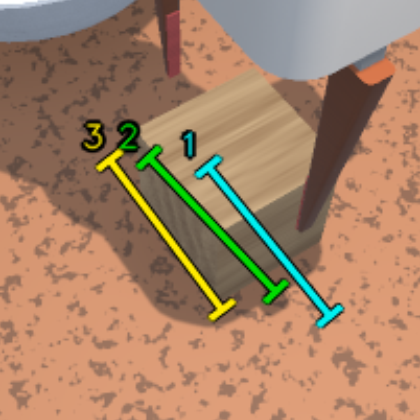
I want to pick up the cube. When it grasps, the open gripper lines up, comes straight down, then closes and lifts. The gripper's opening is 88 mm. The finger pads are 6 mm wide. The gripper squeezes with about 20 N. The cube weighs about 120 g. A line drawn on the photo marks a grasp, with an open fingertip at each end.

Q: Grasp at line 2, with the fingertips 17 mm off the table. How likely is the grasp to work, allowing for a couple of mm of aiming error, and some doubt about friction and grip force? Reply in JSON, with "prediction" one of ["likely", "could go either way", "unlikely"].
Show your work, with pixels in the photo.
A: Open fingertips: (149, 157) and (275, 291)
Way in: clear.
The fingers overlap it by 42 mm from their tips.
Width at the pads: 58 mm
Once gripped, the pads press on it head-on.
Weight: about 120 g
Center of mass: (233, 188), 13 mm horizontally from the middle of where it's gripped
The pads can hold that.
Answer: {"prediction": "likely"}
